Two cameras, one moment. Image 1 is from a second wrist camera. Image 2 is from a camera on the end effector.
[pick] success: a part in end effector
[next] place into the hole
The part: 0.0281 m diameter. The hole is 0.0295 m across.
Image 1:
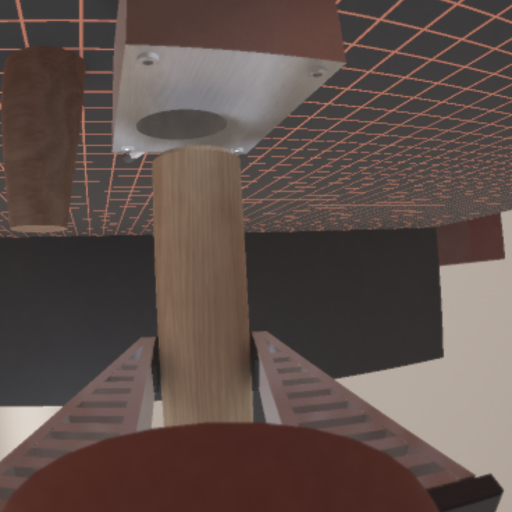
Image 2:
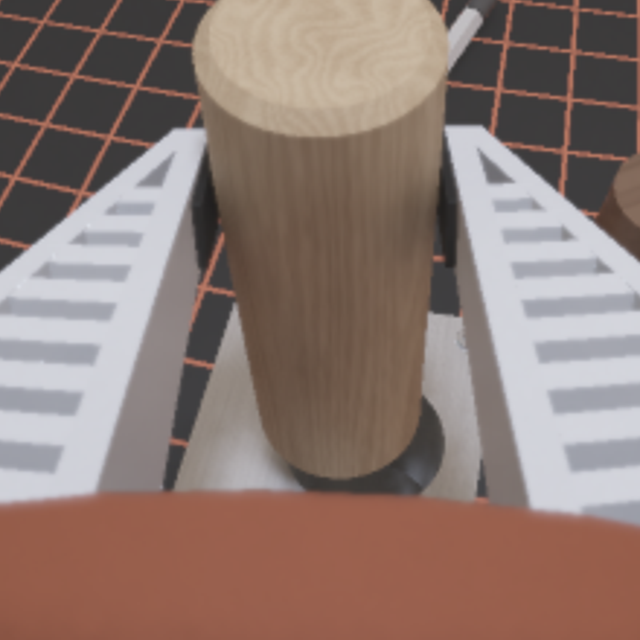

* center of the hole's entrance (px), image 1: (181, 125)
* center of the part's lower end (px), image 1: (195, 156)
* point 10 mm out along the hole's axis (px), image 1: (182, 155)
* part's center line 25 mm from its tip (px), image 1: (199, 233)
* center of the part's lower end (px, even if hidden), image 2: (339, 411)
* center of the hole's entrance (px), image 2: (364, 441)
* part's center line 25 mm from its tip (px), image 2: (335, 341)
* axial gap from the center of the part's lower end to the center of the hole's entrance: 10.2 mm
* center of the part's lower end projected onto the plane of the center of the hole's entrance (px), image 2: (341, 435)
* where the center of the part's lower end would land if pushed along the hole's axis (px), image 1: (194, 126)
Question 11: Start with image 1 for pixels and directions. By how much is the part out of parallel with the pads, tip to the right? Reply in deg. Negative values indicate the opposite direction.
0
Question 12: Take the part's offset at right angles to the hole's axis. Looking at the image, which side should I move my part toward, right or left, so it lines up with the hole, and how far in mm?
Left, 4.2 mm
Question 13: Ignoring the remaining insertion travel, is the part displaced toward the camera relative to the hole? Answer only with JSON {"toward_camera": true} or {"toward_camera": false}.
{"toward_camera": false}
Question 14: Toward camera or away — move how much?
1.2 mm toward the camera.
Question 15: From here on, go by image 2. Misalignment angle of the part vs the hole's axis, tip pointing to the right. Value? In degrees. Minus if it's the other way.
0
